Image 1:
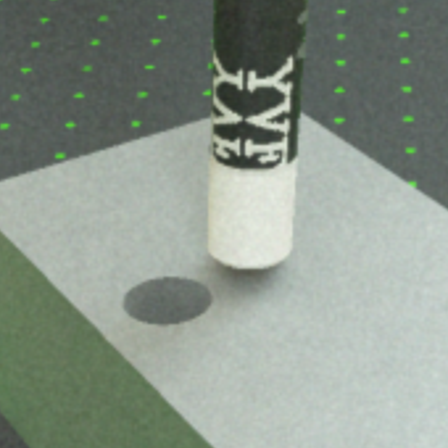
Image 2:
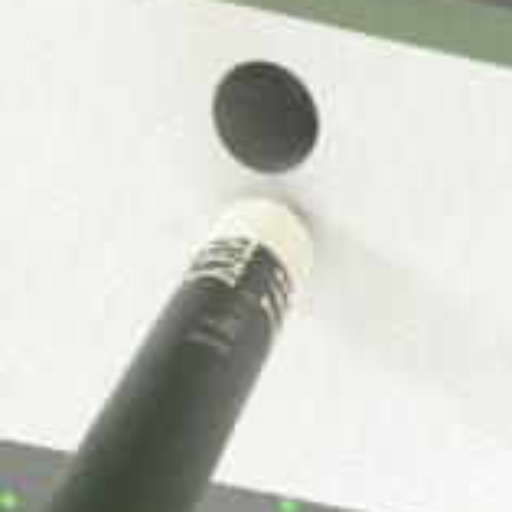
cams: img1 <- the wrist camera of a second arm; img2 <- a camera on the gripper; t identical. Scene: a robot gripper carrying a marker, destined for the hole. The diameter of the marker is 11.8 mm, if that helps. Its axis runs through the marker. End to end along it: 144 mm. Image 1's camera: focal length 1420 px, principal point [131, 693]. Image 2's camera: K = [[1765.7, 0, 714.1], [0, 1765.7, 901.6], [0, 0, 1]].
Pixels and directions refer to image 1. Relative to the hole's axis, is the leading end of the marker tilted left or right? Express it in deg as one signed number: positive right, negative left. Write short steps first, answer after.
Leading end at [248, 253]
30 mm back along its center line: [259, 31]
If it were straight, that would be at [246, 37]
The difference has a component of 13.2 px right
At about 7.88 px/mm, that's 13.2 / 7.88 = 1.7 mm
Its tail end leans asin(1.7 / 30) = 3° that way, so its leading end points left
So: -3
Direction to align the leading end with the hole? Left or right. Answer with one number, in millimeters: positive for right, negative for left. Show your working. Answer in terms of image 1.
Leading end at [248, 253], hole at [167, 300]
Gap along the axis ≈ 2.1 mm
Pushed straight in, it lands at [249, 266]
Its miss has a component of 83.0 px right
Scale that way ≈ 7.07 px/mm
Offset = 83.0 / 7.07 = 11.7 mm
So: -11.7
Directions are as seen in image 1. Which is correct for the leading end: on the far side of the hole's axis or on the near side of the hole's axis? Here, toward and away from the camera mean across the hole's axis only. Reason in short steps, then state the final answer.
Image 1: leading end at [248, 253], hole at [167, 300]
Image 2: leading end at [264, 245], hole at [265, 118]
Let g be the gap along the axis, d the offset away from image 1's camera, and s the offset to the right in image 1
s ≈ 11.7 mm
In image 1 it looks 5.7 mm out along the axis: 0.86 g + 0.51 d - 0.02 s = 5.7
In image 2 it looks 10.1 mm across the axis (down is positive): 0.98 d + 0.2 s = 10.1
Solving: g = 2.2 mm, d = 7.9 mm
So: far side
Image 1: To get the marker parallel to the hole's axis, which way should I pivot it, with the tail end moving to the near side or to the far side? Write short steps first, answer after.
Leading end at [248, 253]
30 mm back along its center line: [259, 31]
If it were straight, that would be at [246, 37]
The difference has a component of 6.2 px to the far side
At about 3.18 px/mm, that's 6.2 / 3.18 = 1.9 mm
Its tail end leans asin(1.9 / 30) = 4° that way, so its leading end points to the near side
So: near side
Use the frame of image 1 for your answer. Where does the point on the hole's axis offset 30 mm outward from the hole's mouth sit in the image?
[154, 86]
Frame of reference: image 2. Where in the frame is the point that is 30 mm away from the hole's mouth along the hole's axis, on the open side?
[205, 174]
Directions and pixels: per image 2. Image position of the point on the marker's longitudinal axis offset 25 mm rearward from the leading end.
[222, 322]
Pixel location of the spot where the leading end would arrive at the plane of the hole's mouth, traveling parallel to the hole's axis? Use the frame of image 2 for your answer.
[268, 240]
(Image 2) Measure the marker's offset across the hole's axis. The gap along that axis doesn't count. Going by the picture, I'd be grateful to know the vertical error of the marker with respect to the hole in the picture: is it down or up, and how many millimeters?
Down, 14.0 mm
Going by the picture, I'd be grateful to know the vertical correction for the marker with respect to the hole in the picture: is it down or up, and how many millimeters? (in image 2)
Up, 14.0 mm
